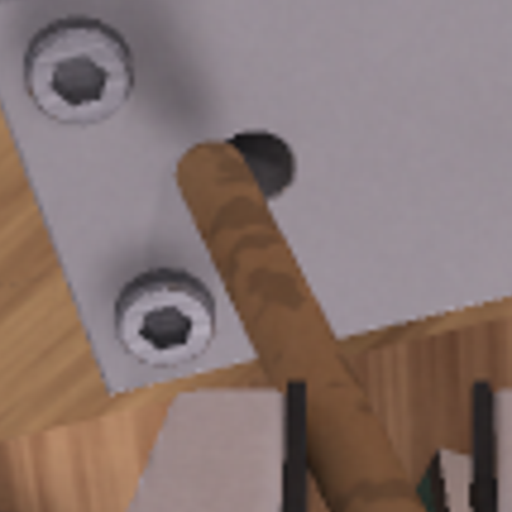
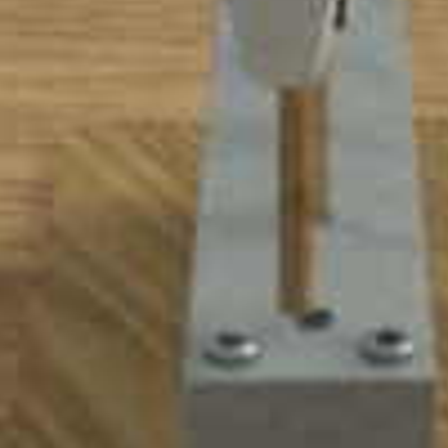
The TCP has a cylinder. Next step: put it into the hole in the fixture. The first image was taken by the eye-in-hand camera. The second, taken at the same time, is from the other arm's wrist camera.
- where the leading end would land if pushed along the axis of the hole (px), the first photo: (207,150)
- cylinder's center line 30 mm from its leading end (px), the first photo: (338,433)
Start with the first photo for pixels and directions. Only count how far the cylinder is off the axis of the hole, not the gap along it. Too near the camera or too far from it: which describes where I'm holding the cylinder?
Too near the camera.
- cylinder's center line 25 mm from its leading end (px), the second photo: (295,103)
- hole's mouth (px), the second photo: (313,318)
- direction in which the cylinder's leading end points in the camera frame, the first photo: [-0.28, -0.54, 0.80]
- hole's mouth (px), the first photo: (254,167)
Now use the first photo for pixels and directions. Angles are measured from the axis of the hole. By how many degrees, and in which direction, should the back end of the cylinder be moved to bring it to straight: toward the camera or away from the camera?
2°, away from the camera
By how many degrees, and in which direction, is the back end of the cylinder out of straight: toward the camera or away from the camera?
2°, toward the camera
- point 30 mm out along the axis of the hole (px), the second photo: (310,85)
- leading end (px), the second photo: (296,312)
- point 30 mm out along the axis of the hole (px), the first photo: (280,453)
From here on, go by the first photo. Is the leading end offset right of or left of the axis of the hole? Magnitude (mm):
left, 3 mm
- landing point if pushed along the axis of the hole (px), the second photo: (296,328)
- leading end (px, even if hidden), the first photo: (208,168)
